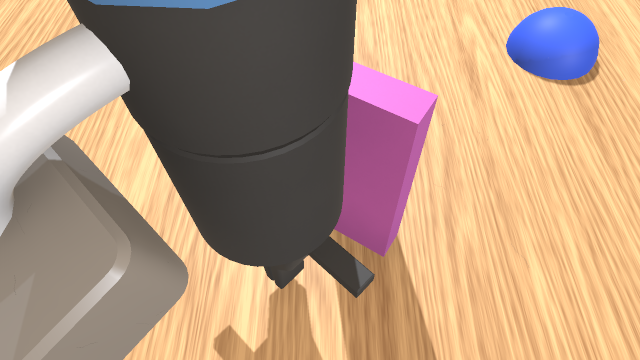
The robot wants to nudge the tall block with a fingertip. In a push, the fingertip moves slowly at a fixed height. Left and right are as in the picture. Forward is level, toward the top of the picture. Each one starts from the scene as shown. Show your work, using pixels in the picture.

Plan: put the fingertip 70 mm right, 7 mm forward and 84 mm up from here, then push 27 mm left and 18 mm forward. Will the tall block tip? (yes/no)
Center of mass: (369, 175)
Path: (460, 160) to (380, 124)
The push is 94 mm up, and the edge of the base is 19 mm past the center of mass.
Tipping takes table friction over about 0.2, and most tables have more.
Answer: yes

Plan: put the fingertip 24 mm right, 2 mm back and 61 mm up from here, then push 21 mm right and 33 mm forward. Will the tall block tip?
Center of mass: (369, 175)
Path: (331, 215) to (378, 150)
The push is 71 mm up, and the edge of the base is 8 mm past the center of mass.
Tipping takes table friction over about 0.1, and most tables have more.
Answer: Yes
